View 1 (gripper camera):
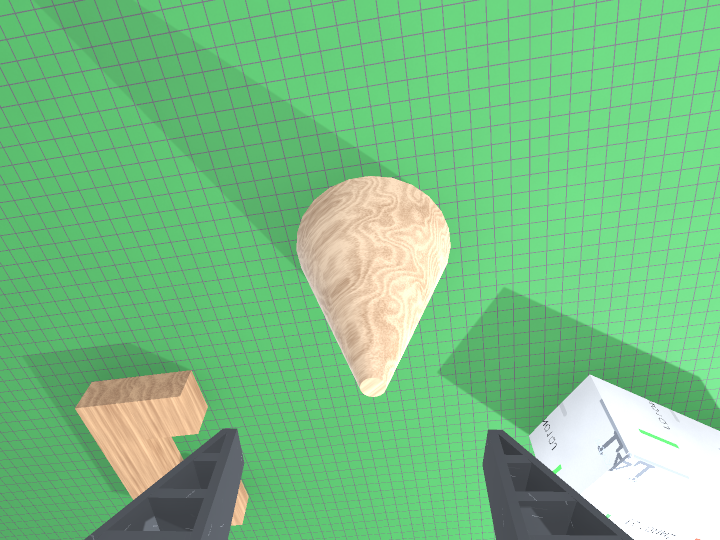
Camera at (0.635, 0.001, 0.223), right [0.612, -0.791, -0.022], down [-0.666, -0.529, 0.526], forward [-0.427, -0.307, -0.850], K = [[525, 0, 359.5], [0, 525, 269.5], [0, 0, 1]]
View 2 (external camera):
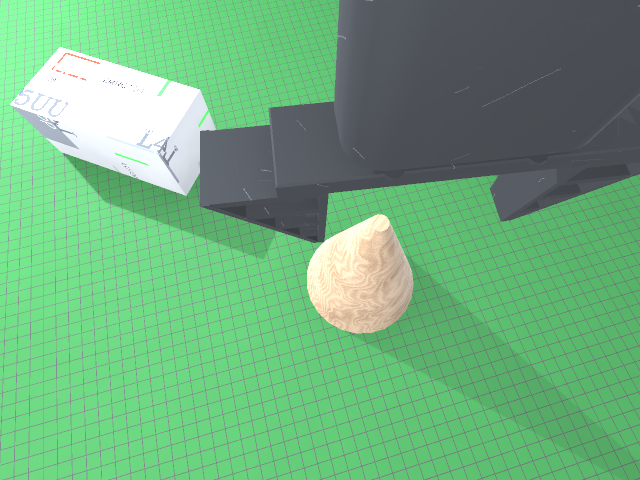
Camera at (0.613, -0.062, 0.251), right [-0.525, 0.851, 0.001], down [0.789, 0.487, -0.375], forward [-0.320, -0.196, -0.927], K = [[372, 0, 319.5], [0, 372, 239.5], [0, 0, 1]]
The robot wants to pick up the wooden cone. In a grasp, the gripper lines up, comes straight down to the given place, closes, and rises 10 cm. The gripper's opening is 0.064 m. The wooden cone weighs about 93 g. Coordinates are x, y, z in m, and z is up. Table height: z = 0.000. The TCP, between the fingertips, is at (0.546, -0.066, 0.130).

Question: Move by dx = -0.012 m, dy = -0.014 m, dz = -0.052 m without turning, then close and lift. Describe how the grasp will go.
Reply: It's held firmly, and lifts cleanly.
